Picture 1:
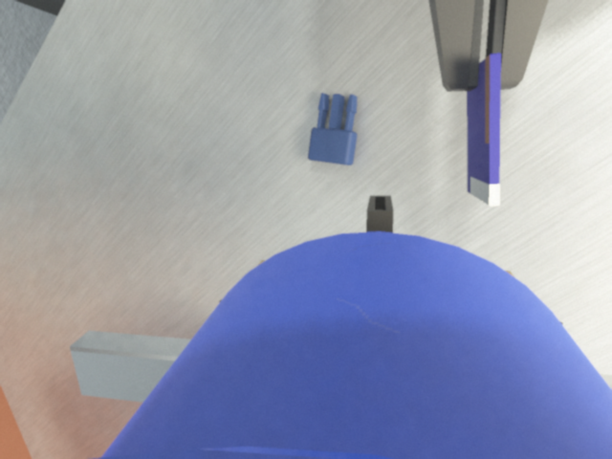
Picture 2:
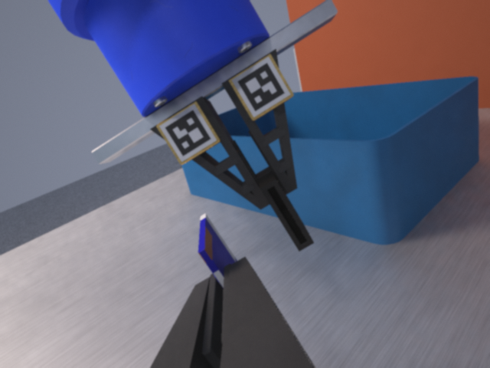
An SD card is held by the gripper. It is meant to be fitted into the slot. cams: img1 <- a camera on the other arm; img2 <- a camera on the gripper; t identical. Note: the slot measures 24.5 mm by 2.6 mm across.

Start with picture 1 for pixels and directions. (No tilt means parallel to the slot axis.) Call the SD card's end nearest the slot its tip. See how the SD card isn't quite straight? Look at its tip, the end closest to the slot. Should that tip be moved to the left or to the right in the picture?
Left

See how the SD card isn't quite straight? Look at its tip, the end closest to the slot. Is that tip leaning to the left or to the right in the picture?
Right

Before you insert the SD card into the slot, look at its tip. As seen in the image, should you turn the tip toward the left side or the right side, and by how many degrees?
The left side, 4 degrees

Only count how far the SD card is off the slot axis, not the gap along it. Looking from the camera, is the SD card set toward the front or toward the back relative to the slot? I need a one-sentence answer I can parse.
It is set toward the front.

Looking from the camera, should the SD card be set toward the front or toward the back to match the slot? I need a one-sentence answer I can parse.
It should be set toward the back.

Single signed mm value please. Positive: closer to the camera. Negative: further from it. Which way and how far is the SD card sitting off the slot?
2.3

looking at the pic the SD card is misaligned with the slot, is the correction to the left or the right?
to the left

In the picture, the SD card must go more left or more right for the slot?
More left

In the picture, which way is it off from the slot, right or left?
right
